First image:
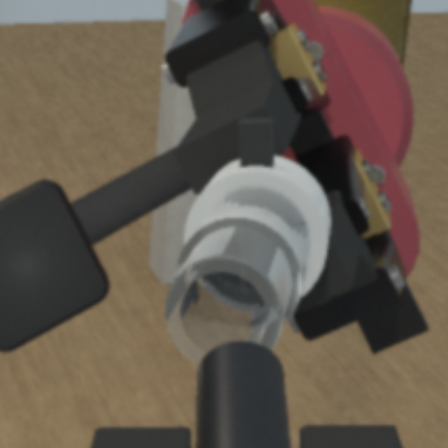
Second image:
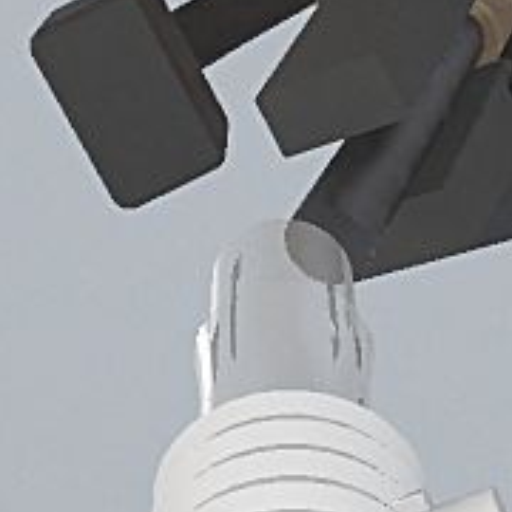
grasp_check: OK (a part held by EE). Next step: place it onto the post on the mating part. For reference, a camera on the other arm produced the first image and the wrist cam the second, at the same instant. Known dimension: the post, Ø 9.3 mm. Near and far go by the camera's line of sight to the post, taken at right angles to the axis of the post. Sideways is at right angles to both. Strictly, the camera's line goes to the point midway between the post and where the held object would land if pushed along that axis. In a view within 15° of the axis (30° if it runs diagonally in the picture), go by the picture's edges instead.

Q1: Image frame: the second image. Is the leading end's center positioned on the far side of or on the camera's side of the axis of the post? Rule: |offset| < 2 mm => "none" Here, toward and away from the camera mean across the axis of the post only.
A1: none

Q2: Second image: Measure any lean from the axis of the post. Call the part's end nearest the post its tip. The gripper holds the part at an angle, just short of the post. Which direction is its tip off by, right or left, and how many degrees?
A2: Left, 18 degrees

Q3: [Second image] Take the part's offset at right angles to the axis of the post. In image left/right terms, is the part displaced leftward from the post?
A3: Yes

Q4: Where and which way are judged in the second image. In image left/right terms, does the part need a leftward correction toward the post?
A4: No

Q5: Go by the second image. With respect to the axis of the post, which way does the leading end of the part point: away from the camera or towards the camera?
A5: away
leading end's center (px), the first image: [223, 314]
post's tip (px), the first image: [240, 376]
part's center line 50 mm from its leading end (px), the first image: [267, 213]
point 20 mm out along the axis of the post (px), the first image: [236, 266]
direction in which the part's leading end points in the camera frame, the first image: [-0.15, 0.07, -0.99]
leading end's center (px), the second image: [282, 278]
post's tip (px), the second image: [326, 245]
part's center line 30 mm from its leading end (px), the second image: [289, 485]
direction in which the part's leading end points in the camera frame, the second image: [0.01, -0.38, 0.92]
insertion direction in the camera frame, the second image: [0.36, -0.37, 0.86]
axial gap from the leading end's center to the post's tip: 9 mm
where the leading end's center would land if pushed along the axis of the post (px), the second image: [311, 233]
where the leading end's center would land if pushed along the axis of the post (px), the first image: [223, 369]

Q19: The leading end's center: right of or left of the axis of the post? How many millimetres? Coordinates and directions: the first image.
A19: left, 2 mm

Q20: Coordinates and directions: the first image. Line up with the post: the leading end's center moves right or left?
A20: right
